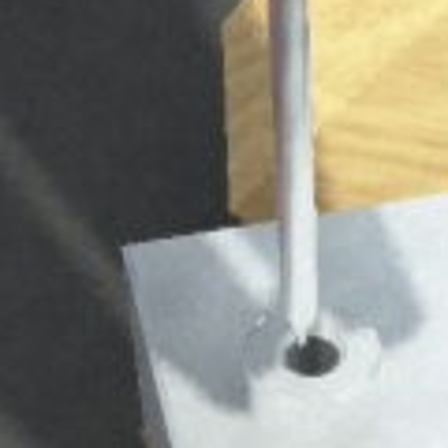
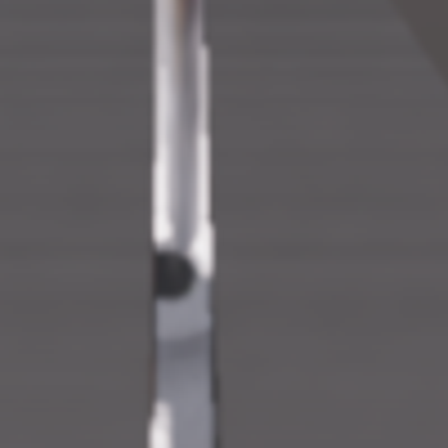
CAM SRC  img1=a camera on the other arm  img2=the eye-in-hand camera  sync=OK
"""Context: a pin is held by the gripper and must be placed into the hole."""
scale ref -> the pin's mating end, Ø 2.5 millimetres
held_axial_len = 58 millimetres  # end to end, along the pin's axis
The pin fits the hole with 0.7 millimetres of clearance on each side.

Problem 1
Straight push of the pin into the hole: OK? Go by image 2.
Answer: No. Move the pin 1.0 mm to the left. Then push it straight in.
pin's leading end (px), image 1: [301, 344]
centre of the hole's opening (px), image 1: [311, 351]
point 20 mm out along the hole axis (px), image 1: [303, 142]
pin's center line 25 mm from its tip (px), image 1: [290, 72]
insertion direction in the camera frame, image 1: [-0.06, 0.63, 0.77]
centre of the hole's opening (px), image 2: [170, 269]
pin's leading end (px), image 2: [184, 255]
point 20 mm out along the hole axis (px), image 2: [168, 134]
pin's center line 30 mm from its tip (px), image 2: [181, 36]
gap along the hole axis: 1.6 mm
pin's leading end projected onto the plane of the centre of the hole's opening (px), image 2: [184, 265]
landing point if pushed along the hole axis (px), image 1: [301, 359]
